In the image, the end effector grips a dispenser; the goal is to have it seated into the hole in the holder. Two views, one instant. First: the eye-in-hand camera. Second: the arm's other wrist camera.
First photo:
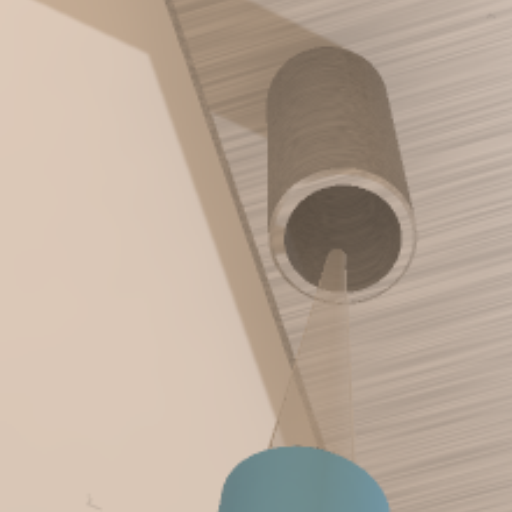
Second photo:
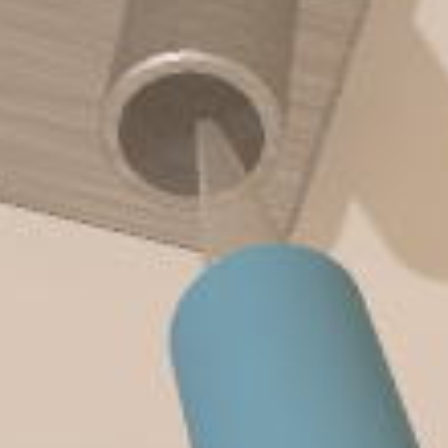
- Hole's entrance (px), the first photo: [342, 239]
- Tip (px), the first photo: [337, 255]
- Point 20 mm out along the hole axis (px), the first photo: [358, 371]
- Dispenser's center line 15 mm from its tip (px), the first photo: [320, 385]
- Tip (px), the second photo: [207, 127]
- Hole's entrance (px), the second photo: [191, 135]
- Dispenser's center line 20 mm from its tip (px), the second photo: [251, 276]
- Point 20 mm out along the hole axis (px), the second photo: [160, 317]
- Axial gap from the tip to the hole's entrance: 0 mm
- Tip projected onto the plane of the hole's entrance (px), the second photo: [207, 125]
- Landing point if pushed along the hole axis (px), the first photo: [336, 253]
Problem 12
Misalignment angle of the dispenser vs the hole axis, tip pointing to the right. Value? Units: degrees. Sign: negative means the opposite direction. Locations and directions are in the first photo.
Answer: 9
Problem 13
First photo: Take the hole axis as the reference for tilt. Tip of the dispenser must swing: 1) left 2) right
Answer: 1
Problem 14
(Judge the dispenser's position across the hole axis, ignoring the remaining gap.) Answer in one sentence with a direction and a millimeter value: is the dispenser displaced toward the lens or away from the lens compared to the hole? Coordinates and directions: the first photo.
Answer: It is displaced 1 mm away from the lens.
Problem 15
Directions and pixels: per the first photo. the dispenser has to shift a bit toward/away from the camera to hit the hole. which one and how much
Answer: toward, 1 mm
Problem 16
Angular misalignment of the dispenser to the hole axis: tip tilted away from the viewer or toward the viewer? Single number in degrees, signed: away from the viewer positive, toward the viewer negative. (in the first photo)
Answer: -11
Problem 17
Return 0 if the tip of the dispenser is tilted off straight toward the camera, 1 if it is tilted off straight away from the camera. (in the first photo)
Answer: 0
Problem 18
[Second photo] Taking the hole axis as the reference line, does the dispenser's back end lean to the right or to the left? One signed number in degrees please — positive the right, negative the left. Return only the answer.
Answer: 11
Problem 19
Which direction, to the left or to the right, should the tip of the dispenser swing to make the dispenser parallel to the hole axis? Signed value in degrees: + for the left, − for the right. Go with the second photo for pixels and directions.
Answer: -11
